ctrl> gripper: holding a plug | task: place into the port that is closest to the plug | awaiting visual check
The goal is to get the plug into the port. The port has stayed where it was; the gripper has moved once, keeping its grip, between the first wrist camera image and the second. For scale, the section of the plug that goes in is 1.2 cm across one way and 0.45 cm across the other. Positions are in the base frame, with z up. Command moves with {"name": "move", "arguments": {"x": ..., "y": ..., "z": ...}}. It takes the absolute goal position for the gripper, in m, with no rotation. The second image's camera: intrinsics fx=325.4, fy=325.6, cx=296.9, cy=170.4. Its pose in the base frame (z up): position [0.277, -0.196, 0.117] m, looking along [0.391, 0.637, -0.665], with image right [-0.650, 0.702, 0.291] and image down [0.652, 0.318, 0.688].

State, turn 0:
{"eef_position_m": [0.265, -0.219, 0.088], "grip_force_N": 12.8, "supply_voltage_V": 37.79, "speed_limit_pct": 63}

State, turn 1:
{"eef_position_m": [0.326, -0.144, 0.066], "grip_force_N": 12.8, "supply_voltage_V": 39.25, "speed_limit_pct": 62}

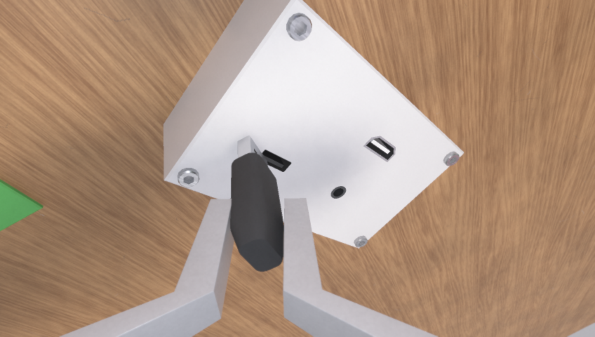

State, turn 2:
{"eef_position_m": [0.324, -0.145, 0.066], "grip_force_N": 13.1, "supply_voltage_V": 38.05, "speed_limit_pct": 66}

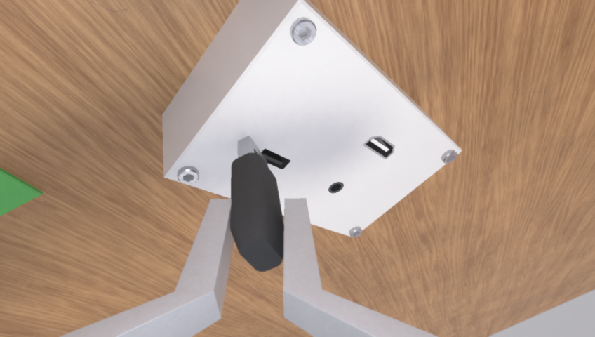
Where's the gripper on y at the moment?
-0.145 m

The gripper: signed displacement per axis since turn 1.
[-0.002, -0.001, 0.000]
